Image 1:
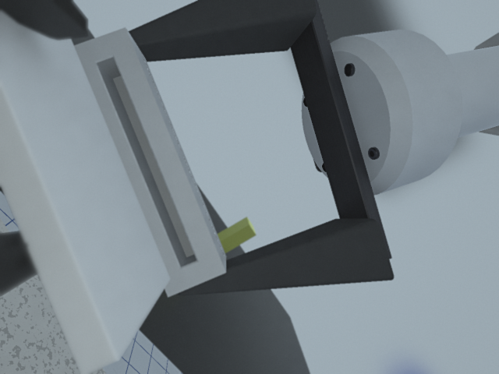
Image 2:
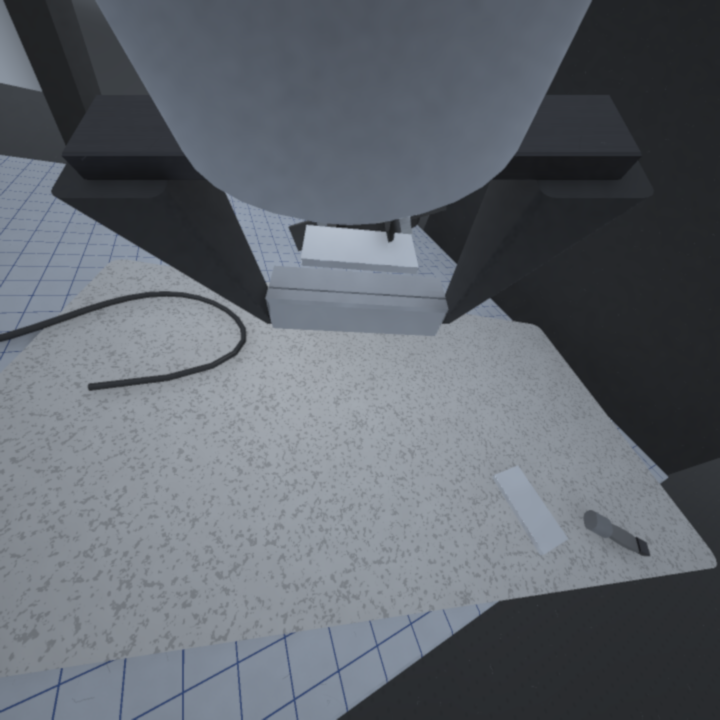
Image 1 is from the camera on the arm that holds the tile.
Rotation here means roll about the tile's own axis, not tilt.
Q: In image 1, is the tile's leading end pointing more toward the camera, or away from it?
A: Away
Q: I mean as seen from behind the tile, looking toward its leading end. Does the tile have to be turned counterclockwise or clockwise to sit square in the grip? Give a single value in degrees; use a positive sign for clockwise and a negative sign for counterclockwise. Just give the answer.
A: 22
